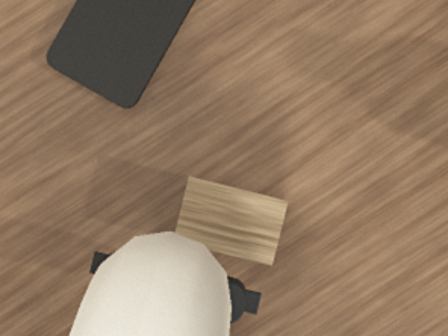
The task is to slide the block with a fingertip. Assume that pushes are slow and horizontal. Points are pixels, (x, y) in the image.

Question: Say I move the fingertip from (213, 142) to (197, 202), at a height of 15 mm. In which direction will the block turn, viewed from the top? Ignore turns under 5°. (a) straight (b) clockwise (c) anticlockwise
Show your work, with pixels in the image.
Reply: In the image, it goes mostly down.
The center of mass is at (230, 220).
The push's line passes left of the center of mass.
Pushing down, left of the center of mass, turns it counterclockwise.
Answer: c
